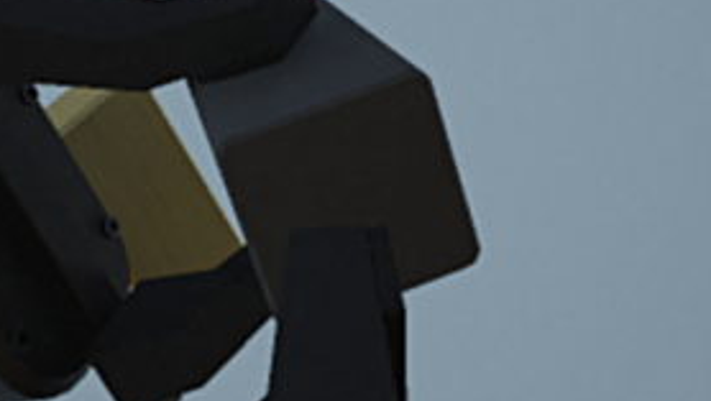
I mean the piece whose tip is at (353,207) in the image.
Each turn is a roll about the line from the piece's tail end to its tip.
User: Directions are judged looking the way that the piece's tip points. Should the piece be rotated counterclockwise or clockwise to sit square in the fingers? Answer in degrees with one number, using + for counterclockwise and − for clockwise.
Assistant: -8.4
